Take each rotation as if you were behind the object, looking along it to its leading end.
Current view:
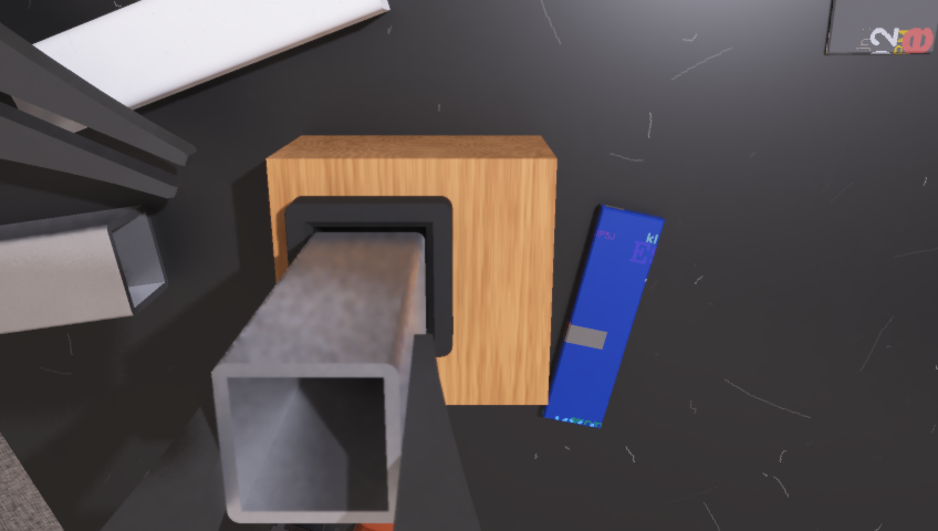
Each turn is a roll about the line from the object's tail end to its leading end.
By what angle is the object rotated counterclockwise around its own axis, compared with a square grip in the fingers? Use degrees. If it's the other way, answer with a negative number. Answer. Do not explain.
0
